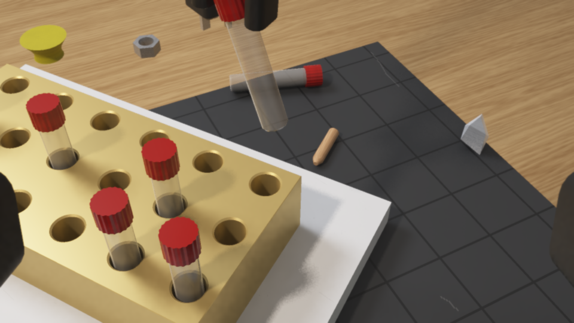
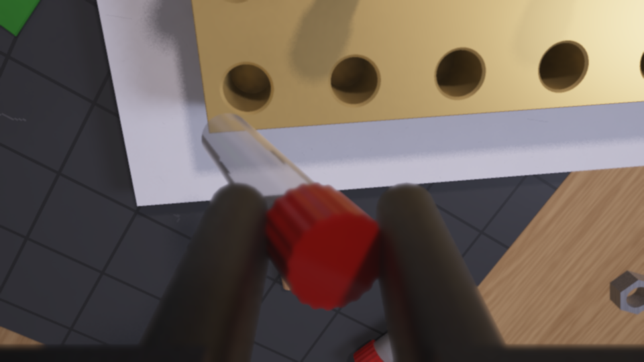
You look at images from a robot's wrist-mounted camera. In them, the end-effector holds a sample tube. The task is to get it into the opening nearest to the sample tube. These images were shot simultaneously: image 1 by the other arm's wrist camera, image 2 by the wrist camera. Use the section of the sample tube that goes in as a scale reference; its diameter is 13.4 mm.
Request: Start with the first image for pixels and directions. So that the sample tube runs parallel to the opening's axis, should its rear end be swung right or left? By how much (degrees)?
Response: Right, 15°
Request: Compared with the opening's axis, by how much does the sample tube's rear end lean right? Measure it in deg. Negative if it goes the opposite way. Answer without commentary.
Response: -15
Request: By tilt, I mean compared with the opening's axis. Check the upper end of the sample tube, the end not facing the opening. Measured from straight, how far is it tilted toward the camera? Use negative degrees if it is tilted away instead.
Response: -11°
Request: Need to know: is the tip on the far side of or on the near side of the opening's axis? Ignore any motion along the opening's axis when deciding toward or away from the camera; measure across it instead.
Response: Far side
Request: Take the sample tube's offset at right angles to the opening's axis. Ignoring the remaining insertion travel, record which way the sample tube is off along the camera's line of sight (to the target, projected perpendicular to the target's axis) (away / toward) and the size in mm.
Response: Away, 2.2 mm
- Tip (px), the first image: (275, 124)
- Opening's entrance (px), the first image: (265, 183)
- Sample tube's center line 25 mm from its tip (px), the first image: (260, 80)
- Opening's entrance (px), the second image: (246, 88)
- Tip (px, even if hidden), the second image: (225, 136)
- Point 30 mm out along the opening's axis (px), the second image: (241, 109)
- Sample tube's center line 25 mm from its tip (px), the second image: (252, 165)
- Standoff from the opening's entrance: 40.5 mm
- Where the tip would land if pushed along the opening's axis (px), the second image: (236, 103)
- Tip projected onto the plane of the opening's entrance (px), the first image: (276, 180)
